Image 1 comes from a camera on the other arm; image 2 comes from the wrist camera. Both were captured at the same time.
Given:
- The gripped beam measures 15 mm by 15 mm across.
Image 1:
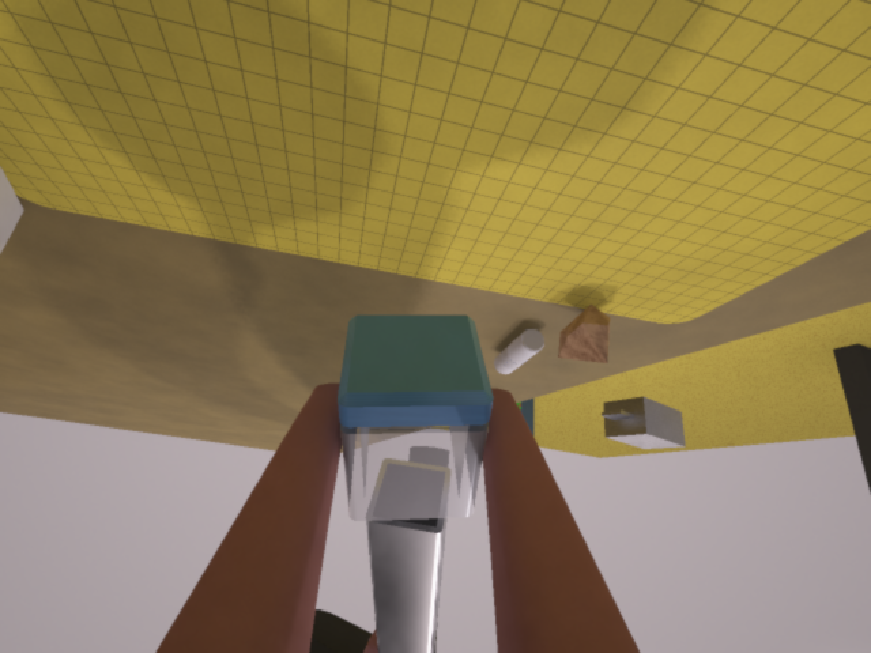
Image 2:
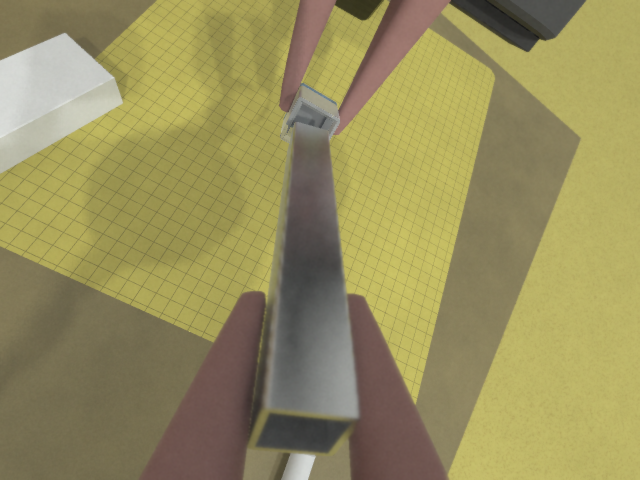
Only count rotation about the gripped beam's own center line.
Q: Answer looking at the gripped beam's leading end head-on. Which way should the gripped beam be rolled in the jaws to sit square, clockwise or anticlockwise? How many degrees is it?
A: 13 degrees clockwise
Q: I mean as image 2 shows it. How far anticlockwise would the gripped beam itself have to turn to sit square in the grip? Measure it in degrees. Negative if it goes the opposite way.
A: 13
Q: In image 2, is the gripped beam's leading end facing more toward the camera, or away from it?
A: Away
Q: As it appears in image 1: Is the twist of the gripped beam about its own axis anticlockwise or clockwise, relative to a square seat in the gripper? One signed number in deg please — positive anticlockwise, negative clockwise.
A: 13
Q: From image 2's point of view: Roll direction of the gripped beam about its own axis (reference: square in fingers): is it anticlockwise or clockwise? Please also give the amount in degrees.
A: 13 degrees clockwise
